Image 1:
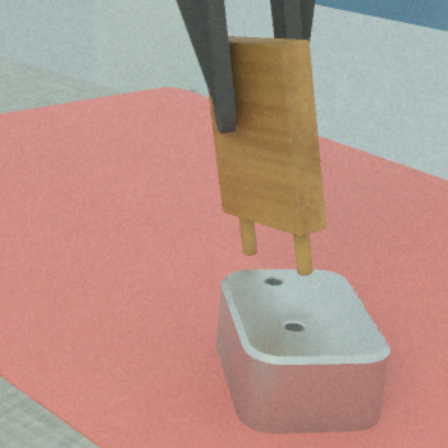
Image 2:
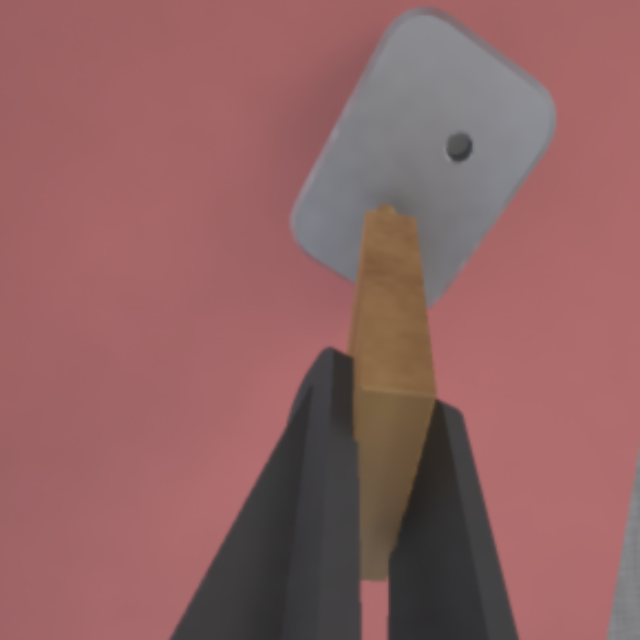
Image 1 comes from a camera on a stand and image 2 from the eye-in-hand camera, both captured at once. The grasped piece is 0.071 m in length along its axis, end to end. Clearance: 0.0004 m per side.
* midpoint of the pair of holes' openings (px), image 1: (283, 302)
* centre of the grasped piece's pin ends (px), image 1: (276, 263)
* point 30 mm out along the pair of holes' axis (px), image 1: (293, 210)
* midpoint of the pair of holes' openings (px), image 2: (421, 208)
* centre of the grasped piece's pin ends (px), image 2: (375, 275)
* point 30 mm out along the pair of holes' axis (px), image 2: (419, 239)
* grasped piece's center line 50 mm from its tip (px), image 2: (375, 410)
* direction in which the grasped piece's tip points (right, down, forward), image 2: [0.00, -0.66, 0.75]
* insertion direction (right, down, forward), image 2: [0.07, -0.50, 0.86]
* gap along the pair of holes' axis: 5 mm
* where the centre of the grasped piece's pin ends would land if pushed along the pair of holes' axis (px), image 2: (376, 269)
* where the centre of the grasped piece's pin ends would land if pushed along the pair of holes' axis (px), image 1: (275, 277)
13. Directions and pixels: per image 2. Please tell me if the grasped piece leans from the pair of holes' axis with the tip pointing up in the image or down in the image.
up
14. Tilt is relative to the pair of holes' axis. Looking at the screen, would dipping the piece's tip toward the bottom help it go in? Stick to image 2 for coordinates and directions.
Yes
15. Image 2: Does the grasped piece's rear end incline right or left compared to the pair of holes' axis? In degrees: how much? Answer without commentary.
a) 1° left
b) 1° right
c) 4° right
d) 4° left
c
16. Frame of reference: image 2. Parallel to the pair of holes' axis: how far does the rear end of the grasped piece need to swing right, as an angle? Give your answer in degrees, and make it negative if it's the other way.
-4
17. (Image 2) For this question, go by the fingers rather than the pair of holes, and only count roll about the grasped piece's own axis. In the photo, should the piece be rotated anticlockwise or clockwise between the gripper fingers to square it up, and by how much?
It should be rotated 23° clockwise between the fingers.
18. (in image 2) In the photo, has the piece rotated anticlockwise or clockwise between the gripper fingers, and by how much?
It has rotated 23° anticlockwise between the fingers.
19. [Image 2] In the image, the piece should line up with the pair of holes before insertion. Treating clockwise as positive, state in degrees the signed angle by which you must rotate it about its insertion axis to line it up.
+23°
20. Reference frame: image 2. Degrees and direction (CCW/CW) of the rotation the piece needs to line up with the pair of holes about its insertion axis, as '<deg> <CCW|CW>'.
23 CW
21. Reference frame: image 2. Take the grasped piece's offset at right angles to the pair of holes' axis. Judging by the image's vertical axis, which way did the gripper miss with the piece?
Down
